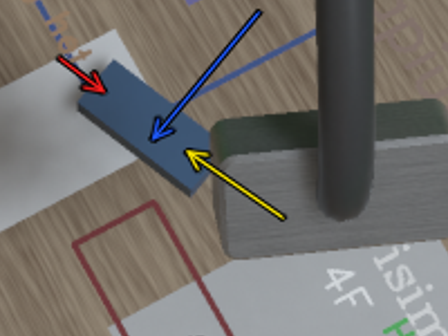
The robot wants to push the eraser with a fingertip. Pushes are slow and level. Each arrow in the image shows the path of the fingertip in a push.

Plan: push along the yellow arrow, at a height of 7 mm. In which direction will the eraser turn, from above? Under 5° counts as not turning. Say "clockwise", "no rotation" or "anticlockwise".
no rotation

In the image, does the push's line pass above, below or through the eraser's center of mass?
Through it

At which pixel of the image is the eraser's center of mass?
(152, 128)

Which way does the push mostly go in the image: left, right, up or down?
left
